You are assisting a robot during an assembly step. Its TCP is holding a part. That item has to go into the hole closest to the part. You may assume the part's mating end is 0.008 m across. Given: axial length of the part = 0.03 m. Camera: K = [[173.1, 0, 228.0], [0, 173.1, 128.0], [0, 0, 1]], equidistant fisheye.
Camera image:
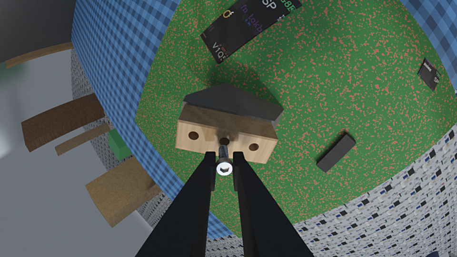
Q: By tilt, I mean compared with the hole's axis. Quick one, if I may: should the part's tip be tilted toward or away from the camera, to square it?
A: Toward

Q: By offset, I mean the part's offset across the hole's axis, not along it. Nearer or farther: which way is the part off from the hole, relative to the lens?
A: Farther

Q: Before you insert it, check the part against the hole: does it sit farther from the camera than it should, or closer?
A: Farther
